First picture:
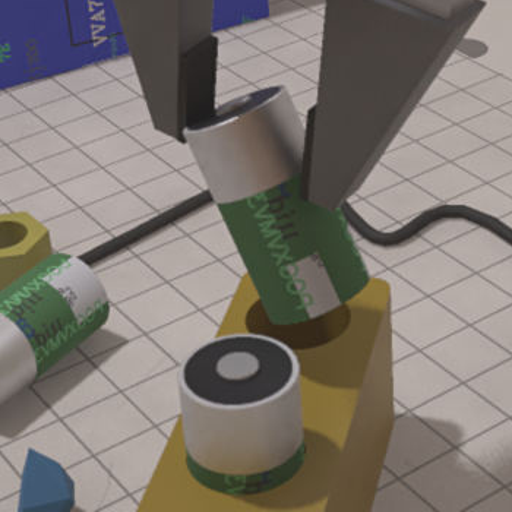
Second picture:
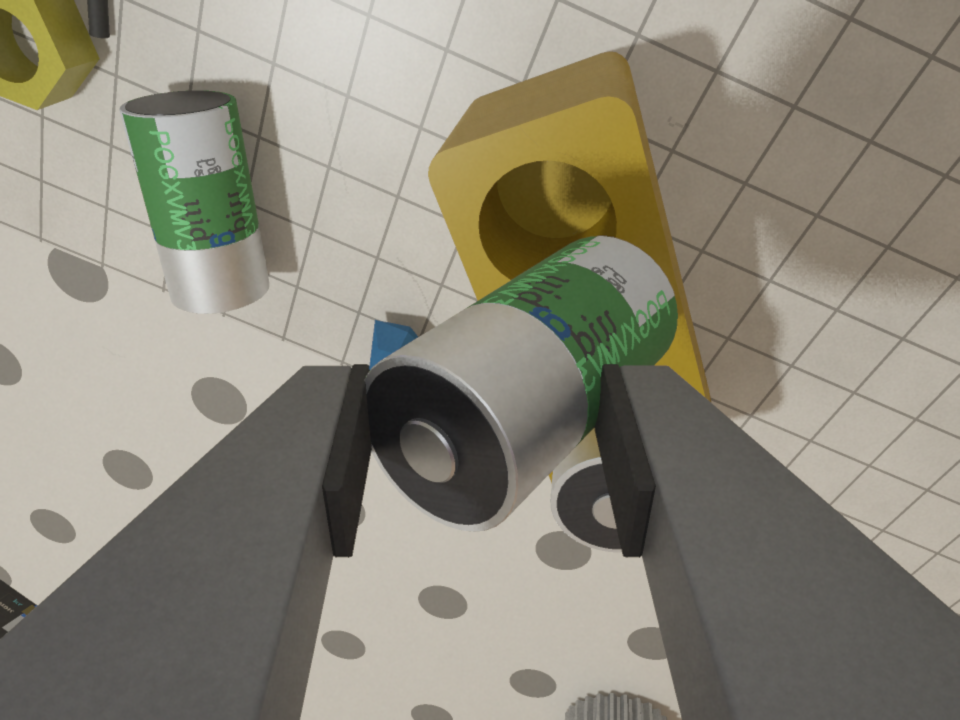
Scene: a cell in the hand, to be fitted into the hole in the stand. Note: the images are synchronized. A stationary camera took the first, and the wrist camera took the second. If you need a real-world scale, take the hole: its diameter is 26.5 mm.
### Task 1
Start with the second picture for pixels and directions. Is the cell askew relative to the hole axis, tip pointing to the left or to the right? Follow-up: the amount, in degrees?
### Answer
right, 27°

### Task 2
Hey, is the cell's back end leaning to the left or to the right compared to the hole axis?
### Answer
left

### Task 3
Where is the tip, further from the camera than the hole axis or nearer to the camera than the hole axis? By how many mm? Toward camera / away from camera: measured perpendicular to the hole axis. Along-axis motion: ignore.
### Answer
further, 8 mm

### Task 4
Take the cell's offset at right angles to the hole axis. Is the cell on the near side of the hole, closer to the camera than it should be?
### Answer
No

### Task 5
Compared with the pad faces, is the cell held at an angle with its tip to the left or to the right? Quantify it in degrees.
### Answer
right, 36°

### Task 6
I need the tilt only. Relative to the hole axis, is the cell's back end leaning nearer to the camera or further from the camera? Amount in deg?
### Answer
nearer, 2°

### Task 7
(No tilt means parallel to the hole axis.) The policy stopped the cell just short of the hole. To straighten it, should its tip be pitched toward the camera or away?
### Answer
Its tip should be pitched toward the camera.
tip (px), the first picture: [320, 298]
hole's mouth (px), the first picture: [297, 317]
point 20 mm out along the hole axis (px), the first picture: [293, 250]
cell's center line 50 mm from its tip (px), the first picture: [233, 107]
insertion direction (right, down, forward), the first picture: [0.05, 0.87, 0.50]
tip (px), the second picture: [608, 306]
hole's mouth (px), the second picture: [546, 228]
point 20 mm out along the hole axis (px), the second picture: [537, 274]
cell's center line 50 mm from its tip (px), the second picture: [431, 448]
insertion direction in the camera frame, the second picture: [0.16, -0.54, 0.83]
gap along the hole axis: 15 mm
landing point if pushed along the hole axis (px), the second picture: [608, 269]
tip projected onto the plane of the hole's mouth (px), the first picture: [323, 349]

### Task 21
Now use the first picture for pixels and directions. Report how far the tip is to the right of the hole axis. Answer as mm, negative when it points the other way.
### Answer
6

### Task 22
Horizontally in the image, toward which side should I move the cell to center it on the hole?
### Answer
The left.

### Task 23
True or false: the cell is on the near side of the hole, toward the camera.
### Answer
True
